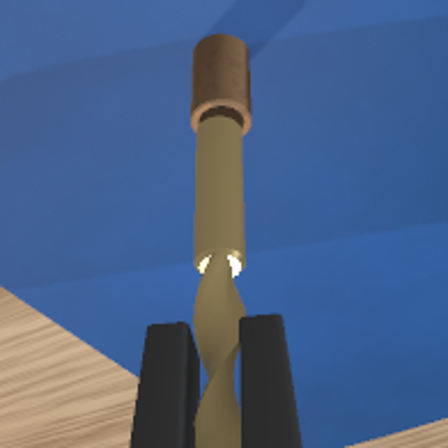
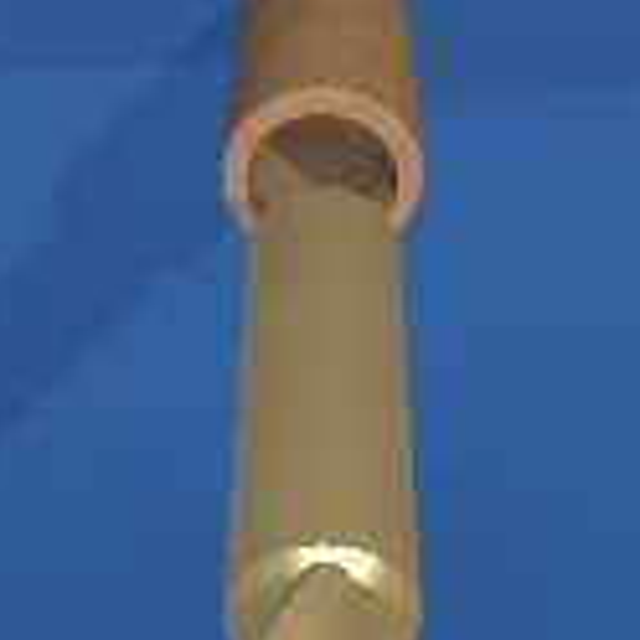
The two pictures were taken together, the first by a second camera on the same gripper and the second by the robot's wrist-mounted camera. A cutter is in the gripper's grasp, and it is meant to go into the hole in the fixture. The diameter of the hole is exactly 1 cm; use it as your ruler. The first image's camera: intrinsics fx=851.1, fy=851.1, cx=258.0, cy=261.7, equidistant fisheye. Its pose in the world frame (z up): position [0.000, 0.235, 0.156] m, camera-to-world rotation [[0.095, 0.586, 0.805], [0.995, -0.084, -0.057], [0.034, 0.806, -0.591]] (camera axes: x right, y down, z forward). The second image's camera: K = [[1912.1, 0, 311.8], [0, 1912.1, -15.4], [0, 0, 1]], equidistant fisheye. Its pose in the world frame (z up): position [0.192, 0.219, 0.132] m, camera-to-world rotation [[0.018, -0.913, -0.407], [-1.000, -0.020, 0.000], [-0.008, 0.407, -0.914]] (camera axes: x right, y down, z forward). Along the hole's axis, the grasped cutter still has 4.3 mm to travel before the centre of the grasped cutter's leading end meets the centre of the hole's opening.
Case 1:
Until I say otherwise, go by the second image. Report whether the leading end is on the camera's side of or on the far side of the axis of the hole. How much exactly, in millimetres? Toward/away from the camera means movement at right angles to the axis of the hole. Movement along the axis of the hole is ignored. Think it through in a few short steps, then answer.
The second image: leading end at [324, 244], hole at [321, 180]
The first image: leading end at [219, 129], hole at [221, 122]
Let g be the gap along the axis, d the offset away from the second image's camera, and s the offset to the right in the second image
s ≈ 0.2 mm
In the second image it looks 4.1 mm out along the axis: 0.5 g + 0.87 d = 4.1
In the first image it looks 1.5 mm out along the axis: 0.7 g - 0.71 d + 0.1 s = 1.5
Solving: g = 4.4 mm, d = 2.2 mm
Answer: 2.2 mm to the far side
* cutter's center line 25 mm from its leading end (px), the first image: [219, 220]
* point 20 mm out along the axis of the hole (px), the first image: [221, 191]
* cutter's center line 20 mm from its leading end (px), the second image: [323, 432]
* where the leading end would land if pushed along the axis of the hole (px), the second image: [324, 210]
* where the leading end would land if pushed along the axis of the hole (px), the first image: [219, 115]
